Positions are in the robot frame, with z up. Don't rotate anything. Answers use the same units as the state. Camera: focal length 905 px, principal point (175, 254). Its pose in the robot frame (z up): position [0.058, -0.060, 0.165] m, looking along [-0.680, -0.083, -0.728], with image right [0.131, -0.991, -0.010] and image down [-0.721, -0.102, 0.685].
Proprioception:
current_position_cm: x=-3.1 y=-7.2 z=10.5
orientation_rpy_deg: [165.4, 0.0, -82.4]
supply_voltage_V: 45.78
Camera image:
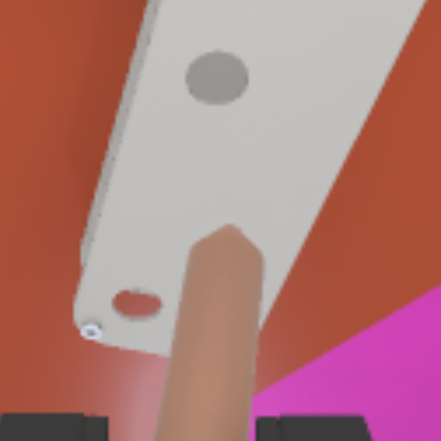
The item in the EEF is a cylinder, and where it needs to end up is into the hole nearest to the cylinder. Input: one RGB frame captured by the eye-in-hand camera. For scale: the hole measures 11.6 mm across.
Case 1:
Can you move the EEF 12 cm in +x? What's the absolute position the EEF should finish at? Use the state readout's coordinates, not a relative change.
x=8.9 y=-7.2 z=10.5

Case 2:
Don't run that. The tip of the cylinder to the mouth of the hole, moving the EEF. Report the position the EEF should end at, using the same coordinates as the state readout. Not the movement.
x=-3.1 y=-7.1 z=6.3
